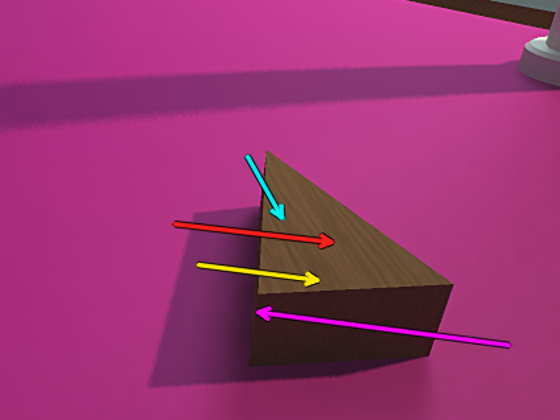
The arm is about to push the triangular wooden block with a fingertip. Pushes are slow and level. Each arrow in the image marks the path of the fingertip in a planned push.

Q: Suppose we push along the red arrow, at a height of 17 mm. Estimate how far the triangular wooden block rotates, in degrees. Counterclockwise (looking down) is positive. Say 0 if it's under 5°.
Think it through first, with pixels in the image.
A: The push goes from (175, 224) to (331, 242).
In the image, it goes mostly right.
The center of mass is at (311, 263). Projected to the push's height, it's at (312, 257).
The push's line passes above the center of mass.
Pushing right, above the center of mass, turns it clockwise.
Answer: -37
